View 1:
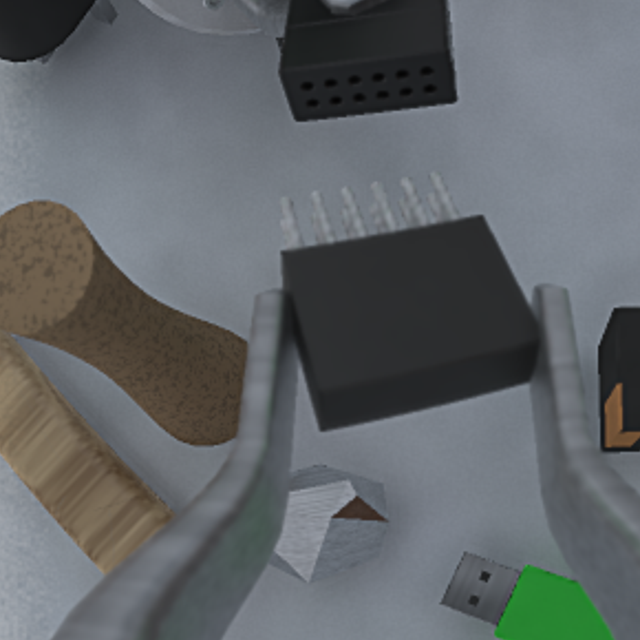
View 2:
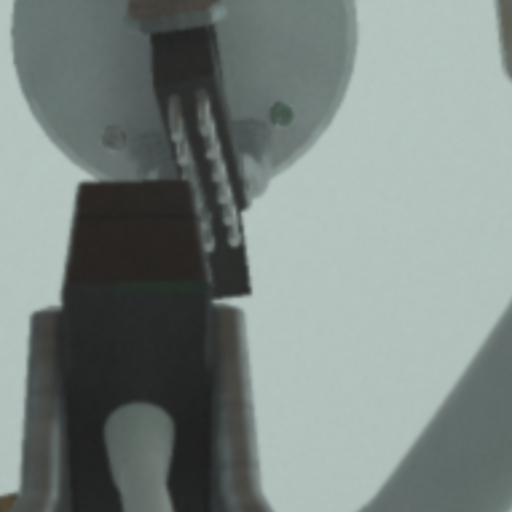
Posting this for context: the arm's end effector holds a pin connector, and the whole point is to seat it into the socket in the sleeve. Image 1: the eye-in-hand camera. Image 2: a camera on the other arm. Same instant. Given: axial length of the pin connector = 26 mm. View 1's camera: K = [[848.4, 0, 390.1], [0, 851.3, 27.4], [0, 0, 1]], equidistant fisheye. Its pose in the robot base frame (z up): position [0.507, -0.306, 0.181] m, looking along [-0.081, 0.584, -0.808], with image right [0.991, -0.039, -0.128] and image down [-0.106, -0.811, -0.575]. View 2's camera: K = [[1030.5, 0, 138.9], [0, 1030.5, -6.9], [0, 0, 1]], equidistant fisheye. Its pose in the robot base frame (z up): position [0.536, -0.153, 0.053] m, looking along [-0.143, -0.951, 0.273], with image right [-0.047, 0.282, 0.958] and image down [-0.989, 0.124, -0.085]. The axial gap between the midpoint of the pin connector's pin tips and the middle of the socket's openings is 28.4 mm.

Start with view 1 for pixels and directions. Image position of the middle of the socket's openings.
[368, 88]

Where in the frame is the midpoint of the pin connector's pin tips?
[360, 199]

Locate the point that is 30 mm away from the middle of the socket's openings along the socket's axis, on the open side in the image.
[365, 256]

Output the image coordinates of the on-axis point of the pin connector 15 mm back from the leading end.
[399, 301]

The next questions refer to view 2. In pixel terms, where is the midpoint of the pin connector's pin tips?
[207, 191]

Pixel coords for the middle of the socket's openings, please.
[137, 300]

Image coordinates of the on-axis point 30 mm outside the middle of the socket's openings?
[135, 197]

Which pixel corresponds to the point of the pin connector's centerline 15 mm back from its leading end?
[199, 126]

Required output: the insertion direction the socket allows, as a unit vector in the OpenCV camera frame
[0.01, 0.14, -0.99]

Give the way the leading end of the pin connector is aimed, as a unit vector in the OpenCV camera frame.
[0.01, 0.42, -0.91]

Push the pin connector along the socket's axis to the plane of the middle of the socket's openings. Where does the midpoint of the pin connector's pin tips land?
[228, 287]

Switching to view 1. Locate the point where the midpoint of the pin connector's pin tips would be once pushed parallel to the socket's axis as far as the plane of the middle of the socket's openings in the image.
[365, 41]

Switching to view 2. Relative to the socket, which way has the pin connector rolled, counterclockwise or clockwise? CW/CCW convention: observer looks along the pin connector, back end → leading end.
clockwise

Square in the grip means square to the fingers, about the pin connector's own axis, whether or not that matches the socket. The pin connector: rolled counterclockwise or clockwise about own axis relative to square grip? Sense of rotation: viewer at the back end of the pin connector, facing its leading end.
clockwise

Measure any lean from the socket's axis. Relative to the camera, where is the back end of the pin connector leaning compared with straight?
Toward the camera

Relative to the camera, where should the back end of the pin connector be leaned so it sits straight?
Away from the camera

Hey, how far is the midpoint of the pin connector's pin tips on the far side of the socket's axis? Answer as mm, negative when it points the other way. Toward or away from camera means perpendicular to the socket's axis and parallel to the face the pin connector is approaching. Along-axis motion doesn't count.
-0.2

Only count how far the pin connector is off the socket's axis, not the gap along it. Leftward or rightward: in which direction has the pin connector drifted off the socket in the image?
Rightward

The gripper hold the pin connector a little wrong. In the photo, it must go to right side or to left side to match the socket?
Left side

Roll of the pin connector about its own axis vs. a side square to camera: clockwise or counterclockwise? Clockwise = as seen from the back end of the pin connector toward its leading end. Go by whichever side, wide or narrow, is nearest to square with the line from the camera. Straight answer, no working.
clockwise
